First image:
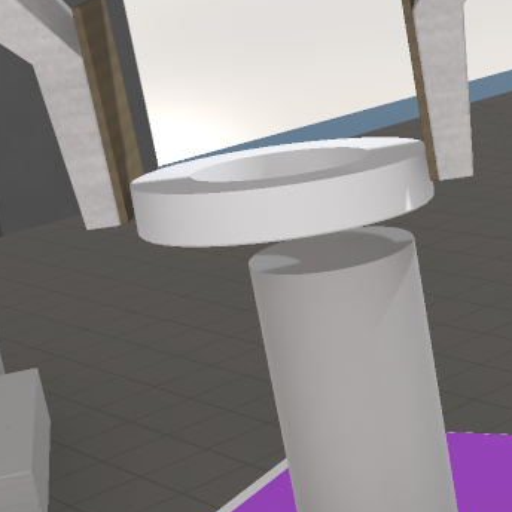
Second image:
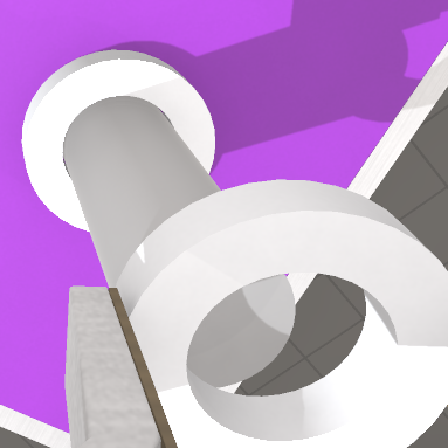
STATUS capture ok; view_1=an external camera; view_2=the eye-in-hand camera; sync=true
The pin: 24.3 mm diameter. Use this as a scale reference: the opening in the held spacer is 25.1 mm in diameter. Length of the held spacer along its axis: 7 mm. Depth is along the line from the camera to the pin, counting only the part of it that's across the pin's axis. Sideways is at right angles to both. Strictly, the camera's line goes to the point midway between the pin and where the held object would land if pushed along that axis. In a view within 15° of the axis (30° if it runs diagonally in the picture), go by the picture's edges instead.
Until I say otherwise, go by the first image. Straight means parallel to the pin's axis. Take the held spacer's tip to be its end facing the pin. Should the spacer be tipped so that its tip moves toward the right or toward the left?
Its tip should move toward the right.

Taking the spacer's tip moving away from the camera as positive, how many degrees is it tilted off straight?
-3°

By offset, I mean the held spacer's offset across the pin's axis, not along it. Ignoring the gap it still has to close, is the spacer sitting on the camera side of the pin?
Yes

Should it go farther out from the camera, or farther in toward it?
Farther out from the camera, 4.8 mm.
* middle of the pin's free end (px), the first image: x=331, y=249
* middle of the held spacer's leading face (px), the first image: x=288, y=212
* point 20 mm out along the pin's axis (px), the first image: x=307, y=114
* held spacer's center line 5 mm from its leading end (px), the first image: x=282, y=178
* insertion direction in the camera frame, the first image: [0.13, 0.94, 0.32]
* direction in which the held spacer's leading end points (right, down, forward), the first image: [0.11, 0.96, 0.27]
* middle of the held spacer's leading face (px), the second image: x=267, y=319
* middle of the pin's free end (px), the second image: x=209, y=317
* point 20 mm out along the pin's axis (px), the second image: x=270, y=431
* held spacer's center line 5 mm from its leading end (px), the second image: x=283, y=347
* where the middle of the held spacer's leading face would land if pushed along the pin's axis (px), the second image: x=244, y=284
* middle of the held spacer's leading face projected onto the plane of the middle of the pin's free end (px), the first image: x=297, y=263

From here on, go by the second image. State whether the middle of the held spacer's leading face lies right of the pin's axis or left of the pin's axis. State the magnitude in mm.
right, 6.6 mm

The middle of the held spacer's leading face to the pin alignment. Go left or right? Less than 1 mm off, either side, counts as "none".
left
